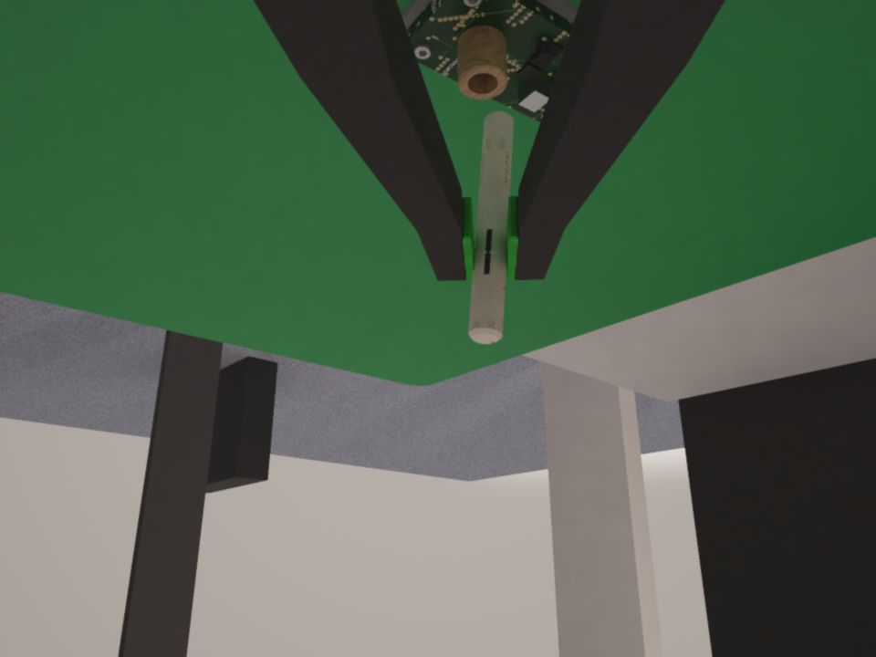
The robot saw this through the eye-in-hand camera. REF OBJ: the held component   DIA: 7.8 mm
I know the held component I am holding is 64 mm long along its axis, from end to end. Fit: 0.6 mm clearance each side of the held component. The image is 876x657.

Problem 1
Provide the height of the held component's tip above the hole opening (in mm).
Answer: 23 mm

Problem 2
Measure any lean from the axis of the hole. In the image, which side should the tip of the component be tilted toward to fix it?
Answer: Left

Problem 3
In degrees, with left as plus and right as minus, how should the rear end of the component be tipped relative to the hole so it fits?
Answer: -5°

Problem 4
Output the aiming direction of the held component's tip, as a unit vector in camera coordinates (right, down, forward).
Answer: [0.09, -0.91, 0.41]

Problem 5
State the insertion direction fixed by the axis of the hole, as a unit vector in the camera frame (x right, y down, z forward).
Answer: [0.00, -0.93, 0.36]

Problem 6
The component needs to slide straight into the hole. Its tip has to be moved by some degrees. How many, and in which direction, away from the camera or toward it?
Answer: 4 degrees, toward the camera.

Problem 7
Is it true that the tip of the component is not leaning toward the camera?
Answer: Yes

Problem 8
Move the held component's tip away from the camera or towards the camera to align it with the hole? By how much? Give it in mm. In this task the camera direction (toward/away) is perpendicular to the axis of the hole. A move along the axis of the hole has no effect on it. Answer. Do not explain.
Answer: Away, 13 mm

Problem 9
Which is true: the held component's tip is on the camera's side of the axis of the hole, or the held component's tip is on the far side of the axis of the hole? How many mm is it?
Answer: Camera's side, 13 mm

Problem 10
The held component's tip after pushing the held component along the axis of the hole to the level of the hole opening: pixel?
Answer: [496, 51]

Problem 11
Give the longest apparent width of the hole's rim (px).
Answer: 30 px

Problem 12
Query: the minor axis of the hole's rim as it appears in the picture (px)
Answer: 21 px

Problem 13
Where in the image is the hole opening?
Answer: [482, 83]

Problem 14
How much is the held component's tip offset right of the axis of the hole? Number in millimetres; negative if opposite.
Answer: 4

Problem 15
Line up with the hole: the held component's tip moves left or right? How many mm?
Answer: Left, 4 mm

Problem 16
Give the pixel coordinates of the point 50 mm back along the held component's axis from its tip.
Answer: [488, 285]

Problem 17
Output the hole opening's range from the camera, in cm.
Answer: 21.4 cm

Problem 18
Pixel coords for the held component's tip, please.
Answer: [499, 119]

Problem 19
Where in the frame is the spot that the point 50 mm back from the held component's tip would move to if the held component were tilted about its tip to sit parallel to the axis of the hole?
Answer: [506, 291]
